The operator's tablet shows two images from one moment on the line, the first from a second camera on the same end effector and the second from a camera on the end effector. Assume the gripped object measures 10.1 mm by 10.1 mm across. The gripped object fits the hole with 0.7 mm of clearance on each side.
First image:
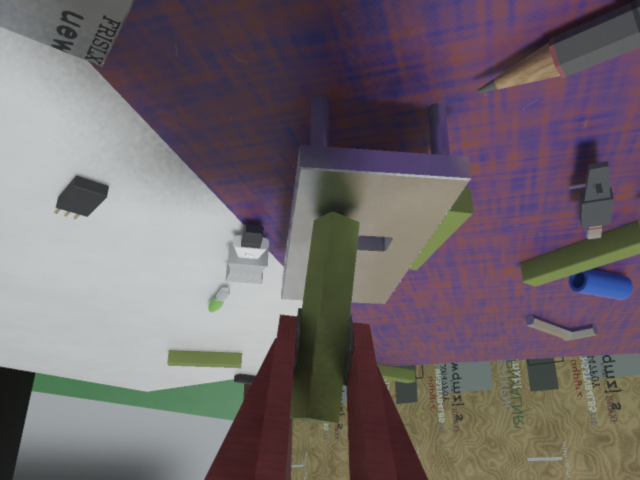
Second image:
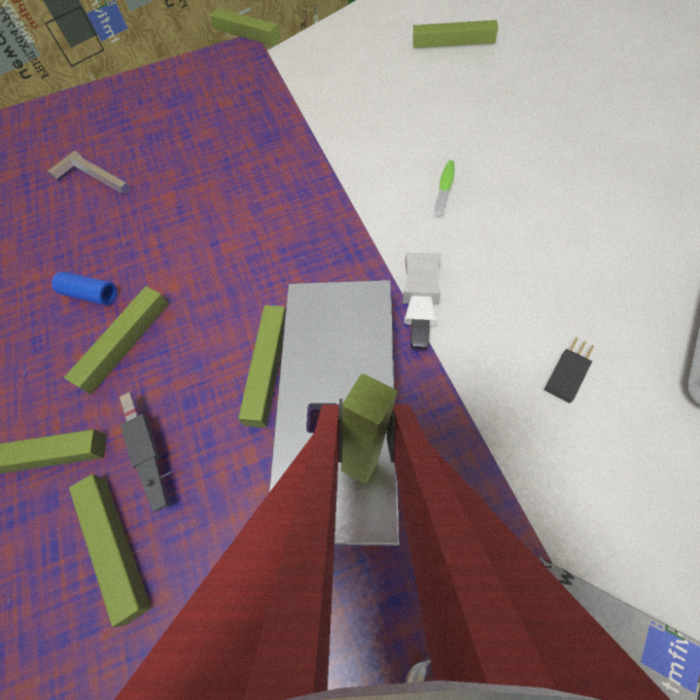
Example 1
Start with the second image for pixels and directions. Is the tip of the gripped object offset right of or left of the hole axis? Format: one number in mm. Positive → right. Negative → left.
7.0

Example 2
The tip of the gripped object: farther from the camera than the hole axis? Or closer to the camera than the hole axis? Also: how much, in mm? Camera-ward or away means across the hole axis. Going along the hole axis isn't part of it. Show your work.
The second image: tip at (359,464), hole at (322,417)
The first image: tip at (336,221), hole at (372,243)
Let g be the gap along the axis, d the offset away from the second image's camera, and s the offset to the right in the second image
s ≈ 7.0 mm
In the second image it looks -19.7 mm out along the axis: 0.35 g + 0.94 d - 0.06 s = -19.7
In the first image it looks -6.6 mm out along the axis: 0.91 g + 0.4 d + 0.06 s = -6.6
Solving: g = 1.6 mm, d = -21.1 mm
Answer: Closer, 21.1 mm

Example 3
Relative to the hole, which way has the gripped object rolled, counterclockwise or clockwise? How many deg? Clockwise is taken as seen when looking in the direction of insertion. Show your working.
Across its tip, its midline runs from (346,457) to (372,472)
Matched to the hole, that would run from (344,464) to (374,465)
So it's rolled about 28° clockwise
Answer: Clockwise, 28 deg

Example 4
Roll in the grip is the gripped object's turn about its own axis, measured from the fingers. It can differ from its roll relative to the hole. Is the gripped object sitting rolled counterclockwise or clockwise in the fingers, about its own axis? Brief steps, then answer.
Across its tip, its midline runs from (346,457) to (372,472)
Square in the fingers, that would run from (344,464) to (374,464)
So it's rolled about 29° clockwise
Answer: Clockwise

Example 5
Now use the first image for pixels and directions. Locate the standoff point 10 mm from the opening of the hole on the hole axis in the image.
(373,273)

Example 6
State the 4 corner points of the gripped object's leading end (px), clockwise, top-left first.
(312,221), (332,211), (361,222), (340,231)

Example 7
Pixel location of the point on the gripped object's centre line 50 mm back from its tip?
(315,400)

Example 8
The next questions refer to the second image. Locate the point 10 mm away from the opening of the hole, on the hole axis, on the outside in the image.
(318,408)

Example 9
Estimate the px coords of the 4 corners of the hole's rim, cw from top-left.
(307,403), (338,402), (337,432), (305,433)

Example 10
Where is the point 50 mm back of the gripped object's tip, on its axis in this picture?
(368,406)

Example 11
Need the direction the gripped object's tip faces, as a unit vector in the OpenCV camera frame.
[-0.03, 0.51, 0.86]

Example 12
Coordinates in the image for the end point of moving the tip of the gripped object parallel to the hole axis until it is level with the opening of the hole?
(359,465)

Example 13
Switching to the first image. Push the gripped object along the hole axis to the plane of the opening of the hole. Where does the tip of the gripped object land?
(336,216)

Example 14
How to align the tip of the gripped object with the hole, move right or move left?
Right

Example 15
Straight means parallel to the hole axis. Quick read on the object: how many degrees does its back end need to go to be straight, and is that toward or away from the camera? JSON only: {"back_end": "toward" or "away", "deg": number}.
{"back_end": "toward", "deg": 2}

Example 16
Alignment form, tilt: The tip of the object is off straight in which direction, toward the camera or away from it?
The tip is off straight by 2° toward the camera.

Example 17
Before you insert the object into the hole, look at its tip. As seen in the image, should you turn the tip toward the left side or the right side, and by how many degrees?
The left side, 6 degrees

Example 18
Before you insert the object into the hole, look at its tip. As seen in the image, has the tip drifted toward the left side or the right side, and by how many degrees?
The right side, 6 degrees
